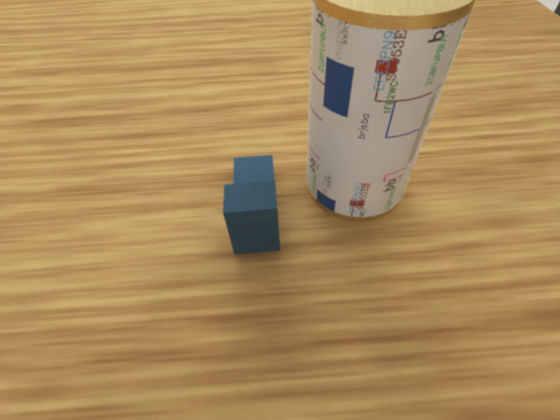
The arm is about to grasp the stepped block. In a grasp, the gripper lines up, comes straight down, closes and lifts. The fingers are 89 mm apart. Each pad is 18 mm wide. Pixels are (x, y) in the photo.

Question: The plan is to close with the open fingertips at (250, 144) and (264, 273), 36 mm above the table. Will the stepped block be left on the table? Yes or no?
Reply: No
